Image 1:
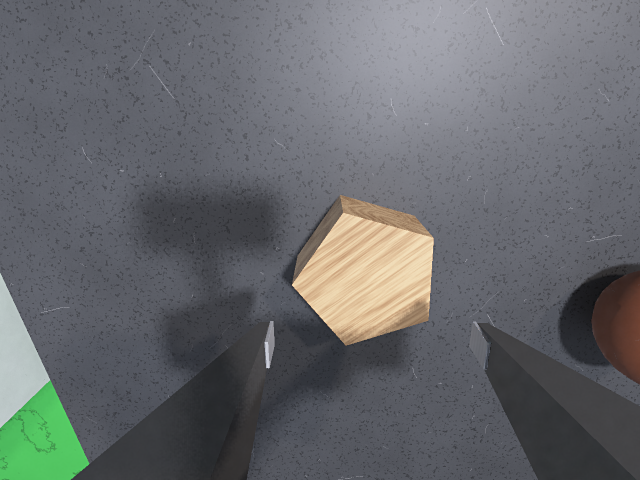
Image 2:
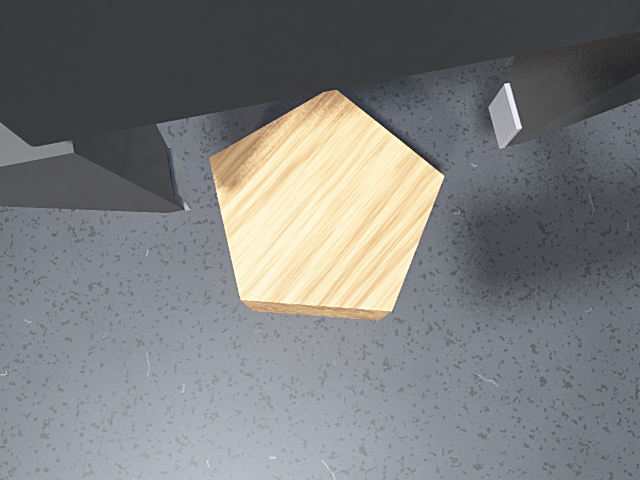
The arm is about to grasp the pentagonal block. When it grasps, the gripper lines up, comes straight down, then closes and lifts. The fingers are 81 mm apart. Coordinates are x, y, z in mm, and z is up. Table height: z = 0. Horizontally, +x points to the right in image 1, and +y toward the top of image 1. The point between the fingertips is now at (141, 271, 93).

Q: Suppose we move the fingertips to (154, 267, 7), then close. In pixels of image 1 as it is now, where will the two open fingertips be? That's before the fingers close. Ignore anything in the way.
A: (311, 263) and (439, 263)

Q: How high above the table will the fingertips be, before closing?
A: 7 mm

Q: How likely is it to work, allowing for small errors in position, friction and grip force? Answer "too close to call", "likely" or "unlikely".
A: unlikely

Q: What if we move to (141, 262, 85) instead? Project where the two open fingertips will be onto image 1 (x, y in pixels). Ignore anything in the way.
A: (277, 340) and (461, 341)

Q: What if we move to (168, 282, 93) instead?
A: (338, 311) and (540, 312)

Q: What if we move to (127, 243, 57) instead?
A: (259, 341) and (411, 342)

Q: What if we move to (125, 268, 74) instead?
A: (244, 316) and (418, 317)

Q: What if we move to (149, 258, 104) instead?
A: (290, 378) and (495, 379)

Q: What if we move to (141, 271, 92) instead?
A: (274, 332) and (470, 333)

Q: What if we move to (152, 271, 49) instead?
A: (305, 286) and (460, 287)

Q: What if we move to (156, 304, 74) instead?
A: (309, 244) and (497, 244)
